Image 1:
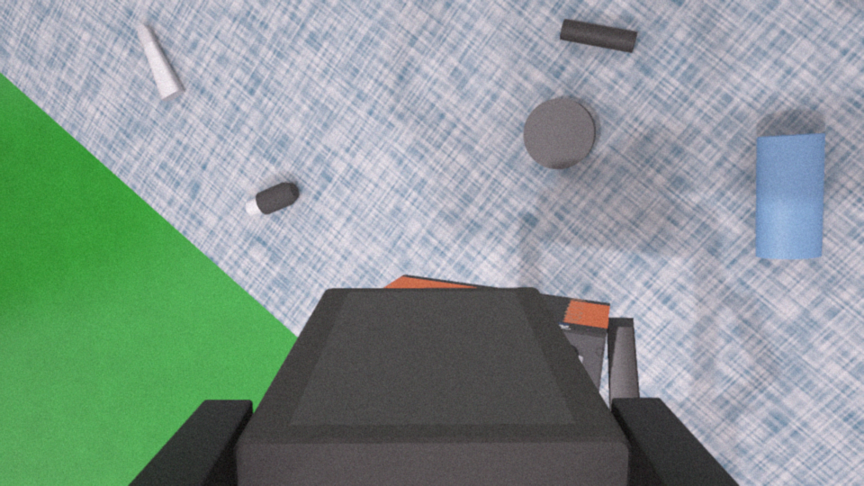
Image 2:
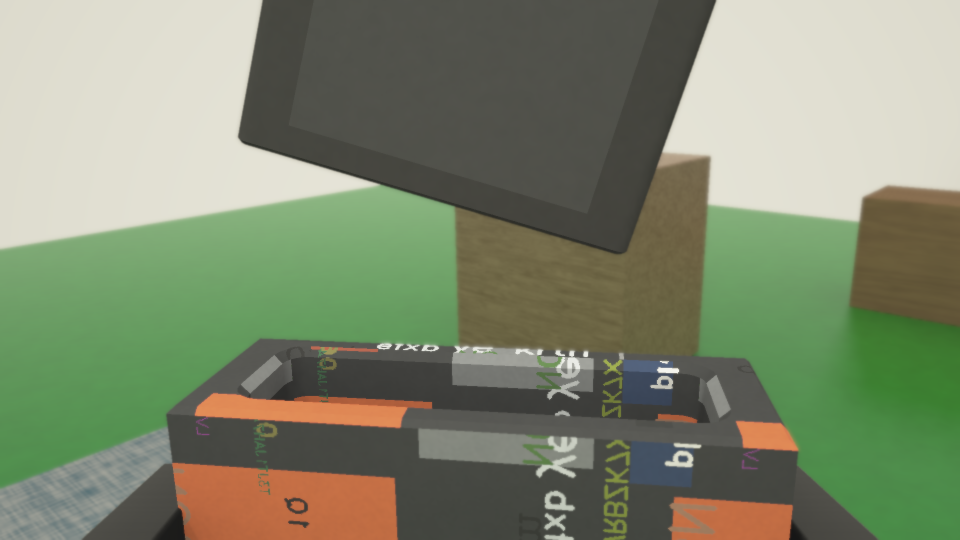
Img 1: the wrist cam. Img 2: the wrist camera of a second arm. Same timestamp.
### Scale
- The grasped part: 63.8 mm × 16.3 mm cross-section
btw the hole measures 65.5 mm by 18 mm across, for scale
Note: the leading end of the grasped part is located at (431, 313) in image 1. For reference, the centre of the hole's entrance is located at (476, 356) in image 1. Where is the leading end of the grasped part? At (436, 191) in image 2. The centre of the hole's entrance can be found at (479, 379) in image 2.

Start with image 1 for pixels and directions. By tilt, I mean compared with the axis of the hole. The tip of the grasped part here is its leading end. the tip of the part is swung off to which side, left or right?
left

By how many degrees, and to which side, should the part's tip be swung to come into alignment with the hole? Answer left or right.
17 degrees, right

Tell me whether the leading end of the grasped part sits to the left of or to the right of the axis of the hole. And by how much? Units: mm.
Left, 8.4 mm

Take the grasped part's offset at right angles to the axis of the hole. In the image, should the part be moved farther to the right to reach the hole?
Yes

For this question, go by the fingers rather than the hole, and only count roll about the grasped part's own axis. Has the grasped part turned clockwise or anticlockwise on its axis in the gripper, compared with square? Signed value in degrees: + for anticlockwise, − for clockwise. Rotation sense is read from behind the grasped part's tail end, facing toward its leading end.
0

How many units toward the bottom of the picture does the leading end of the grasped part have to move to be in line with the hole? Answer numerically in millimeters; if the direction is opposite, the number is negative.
20.9

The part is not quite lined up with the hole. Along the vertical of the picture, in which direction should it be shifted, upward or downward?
Downward

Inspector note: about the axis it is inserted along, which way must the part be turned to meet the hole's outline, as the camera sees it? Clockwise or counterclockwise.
clockwise

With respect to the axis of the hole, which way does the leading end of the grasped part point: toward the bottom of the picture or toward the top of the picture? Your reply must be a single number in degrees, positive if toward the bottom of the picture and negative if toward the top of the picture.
-2

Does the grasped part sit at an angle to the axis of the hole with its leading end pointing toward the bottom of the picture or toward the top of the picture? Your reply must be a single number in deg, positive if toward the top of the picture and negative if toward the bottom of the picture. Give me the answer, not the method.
2
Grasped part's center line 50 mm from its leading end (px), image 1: (432, 382)
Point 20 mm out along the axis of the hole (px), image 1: (462, 378)
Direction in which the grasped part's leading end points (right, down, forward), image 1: [0.00, -0.20, 0.98]
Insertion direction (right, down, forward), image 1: [0.29, -0.16, 0.94]
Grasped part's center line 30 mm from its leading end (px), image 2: (486, 5)
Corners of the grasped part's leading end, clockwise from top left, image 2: (237, 142), (271, 132), (613, 234), (622, 256)
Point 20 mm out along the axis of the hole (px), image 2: (478, 245)
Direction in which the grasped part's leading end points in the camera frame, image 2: [-0.27, 0.92, 0.29]
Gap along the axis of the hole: 24.4 mm
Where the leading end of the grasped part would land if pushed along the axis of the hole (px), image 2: (440, 331)
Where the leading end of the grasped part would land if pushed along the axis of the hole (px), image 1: (452, 294)

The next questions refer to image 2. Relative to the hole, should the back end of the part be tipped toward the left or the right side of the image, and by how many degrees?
Toward the left side, 16 degrees
